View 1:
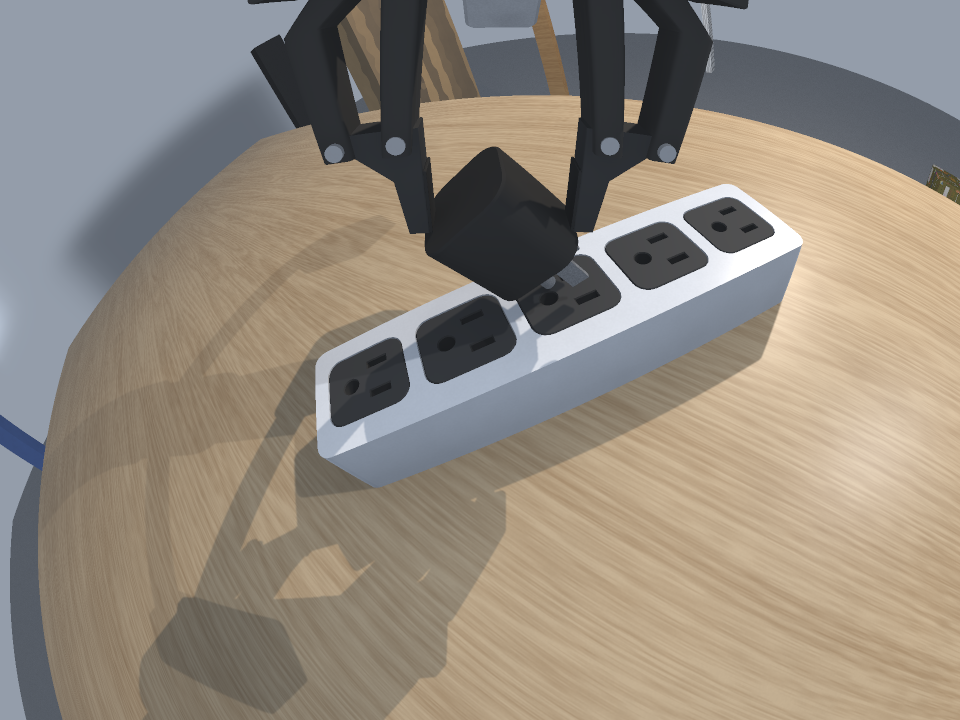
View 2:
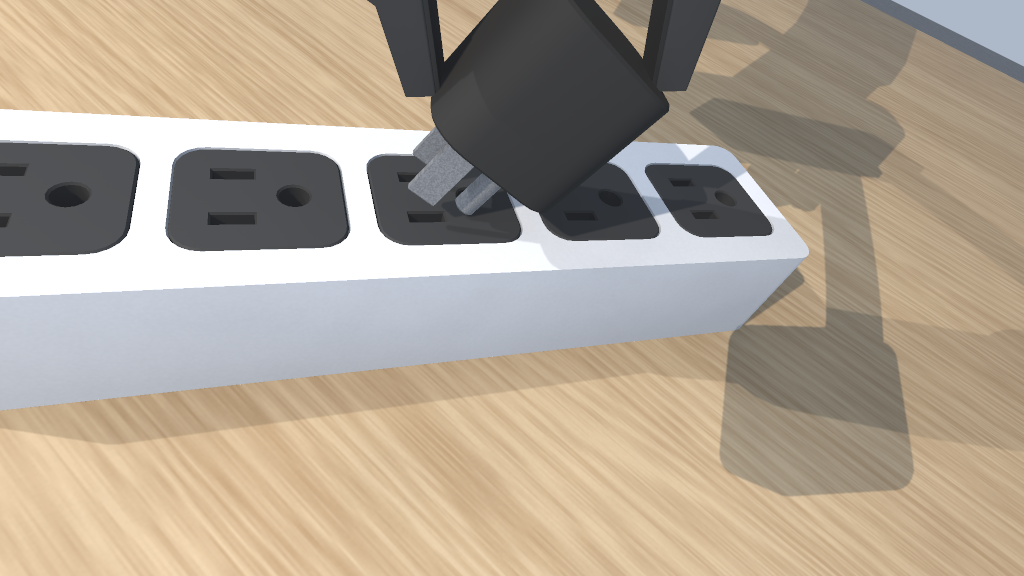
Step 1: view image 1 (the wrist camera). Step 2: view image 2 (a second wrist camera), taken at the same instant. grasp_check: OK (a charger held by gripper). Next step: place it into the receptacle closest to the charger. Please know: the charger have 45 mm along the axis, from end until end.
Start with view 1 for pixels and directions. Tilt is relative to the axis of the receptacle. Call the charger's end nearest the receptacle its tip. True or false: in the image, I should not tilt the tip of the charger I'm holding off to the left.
False
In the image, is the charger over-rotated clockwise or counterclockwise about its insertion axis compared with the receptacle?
clockwise
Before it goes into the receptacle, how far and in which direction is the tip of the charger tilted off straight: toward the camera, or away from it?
7° away from the camera
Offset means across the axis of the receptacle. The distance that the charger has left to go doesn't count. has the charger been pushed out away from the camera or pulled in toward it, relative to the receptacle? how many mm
pushed out away from the camera, 3.7 mm
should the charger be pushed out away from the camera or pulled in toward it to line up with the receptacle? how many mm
pulled in toward the camera, 3.7 mm
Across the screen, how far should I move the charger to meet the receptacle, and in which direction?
1.0 mm to the left
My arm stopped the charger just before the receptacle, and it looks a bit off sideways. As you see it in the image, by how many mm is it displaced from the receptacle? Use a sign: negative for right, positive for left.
-1.0 mm
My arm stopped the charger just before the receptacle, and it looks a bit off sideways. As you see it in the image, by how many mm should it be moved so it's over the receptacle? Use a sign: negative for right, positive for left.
+1.0 mm
